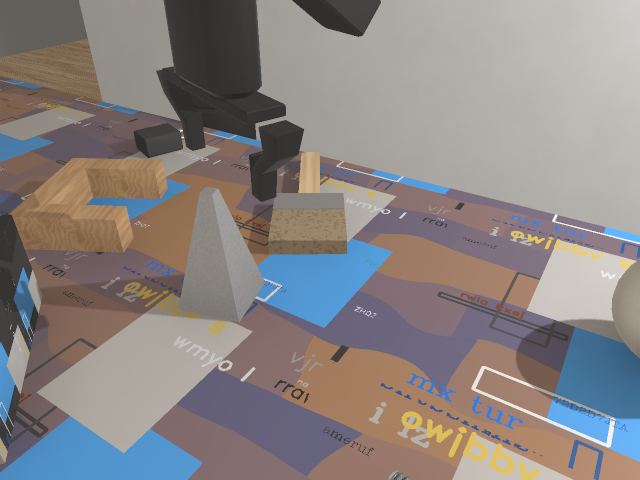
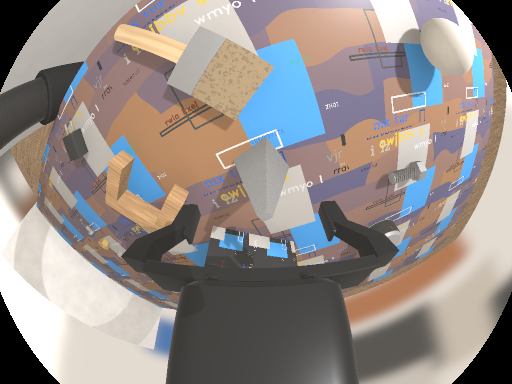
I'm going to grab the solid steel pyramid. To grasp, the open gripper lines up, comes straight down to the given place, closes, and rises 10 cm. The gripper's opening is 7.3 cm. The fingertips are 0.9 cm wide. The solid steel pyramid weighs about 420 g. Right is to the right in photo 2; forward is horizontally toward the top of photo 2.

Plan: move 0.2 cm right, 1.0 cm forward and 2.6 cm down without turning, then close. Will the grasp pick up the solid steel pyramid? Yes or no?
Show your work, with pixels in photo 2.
Open fingertips: (208, 173) and (313, 171)
Their height above the table: 5.9 cm
Way in: clear.
Between the pads: nothing. They close 0.9 cm to the side of it.
Answer: No

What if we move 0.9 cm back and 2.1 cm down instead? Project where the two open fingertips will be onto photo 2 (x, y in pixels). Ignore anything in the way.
(209, 199) and (308, 197)

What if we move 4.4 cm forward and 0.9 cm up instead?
(175, 149) and (344, 145)

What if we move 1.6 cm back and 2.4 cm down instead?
(211, 203) and (305, 201)

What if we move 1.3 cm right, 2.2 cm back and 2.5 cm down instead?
(228, 208) and (319, 206)
